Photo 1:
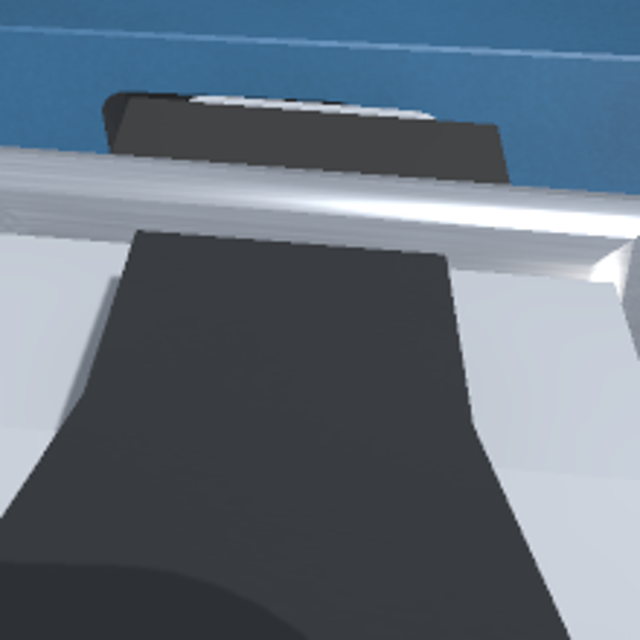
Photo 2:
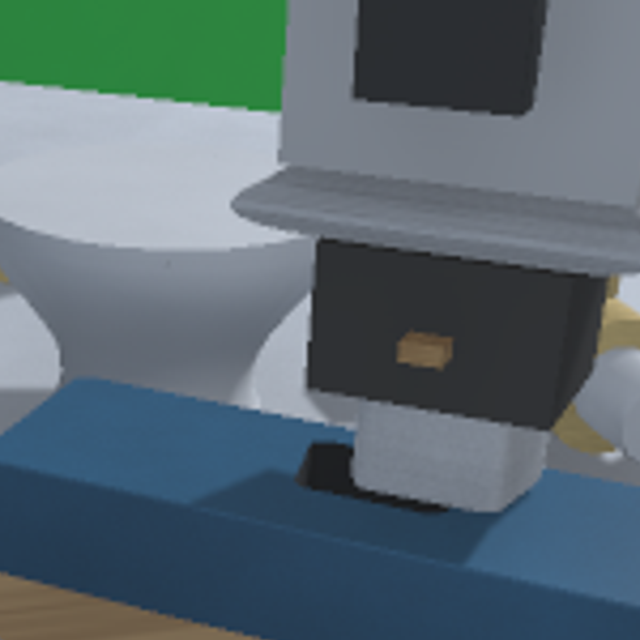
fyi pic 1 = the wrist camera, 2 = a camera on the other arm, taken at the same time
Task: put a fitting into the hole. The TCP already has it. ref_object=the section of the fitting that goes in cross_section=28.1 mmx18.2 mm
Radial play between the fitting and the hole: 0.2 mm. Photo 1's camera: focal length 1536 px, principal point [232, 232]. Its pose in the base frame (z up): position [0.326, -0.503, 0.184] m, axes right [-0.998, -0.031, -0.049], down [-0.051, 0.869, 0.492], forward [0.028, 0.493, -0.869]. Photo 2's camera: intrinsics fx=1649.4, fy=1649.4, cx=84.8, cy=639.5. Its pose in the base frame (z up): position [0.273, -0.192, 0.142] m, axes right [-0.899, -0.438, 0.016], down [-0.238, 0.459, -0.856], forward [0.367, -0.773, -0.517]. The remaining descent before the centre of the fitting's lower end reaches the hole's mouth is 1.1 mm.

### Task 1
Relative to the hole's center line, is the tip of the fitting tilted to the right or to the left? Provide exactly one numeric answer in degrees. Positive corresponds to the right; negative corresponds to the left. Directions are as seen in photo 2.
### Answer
1
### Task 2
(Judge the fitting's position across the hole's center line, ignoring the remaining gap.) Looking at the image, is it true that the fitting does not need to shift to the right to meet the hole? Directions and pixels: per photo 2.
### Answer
Yes
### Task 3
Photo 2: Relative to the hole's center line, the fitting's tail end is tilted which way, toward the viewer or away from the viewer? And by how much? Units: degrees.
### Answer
3 degrees away
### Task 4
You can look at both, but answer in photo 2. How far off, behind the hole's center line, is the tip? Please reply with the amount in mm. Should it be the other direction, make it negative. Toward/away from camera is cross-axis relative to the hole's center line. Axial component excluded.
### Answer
-1.4
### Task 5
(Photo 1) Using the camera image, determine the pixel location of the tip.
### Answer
[306, 175]
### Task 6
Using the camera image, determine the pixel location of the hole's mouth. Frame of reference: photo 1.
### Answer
[229, 171]
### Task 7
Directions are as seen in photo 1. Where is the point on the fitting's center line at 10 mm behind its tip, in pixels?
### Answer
[303, 215]
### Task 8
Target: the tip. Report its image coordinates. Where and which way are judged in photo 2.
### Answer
[438, 481]
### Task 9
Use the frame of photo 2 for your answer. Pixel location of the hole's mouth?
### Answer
[382, 477]
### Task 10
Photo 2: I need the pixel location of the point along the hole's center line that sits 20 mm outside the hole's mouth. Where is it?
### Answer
[397, 356]
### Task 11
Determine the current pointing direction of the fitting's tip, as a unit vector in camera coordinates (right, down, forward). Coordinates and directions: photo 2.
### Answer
[-0.01, 0.88, 0.48]
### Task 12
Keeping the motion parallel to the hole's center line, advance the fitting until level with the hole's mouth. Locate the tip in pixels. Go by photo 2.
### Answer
[437, 487]
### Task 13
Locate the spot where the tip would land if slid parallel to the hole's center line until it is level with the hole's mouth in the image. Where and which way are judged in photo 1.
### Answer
[306, 170]
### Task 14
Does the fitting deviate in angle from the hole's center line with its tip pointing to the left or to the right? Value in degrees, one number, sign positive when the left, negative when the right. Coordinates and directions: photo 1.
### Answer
-1
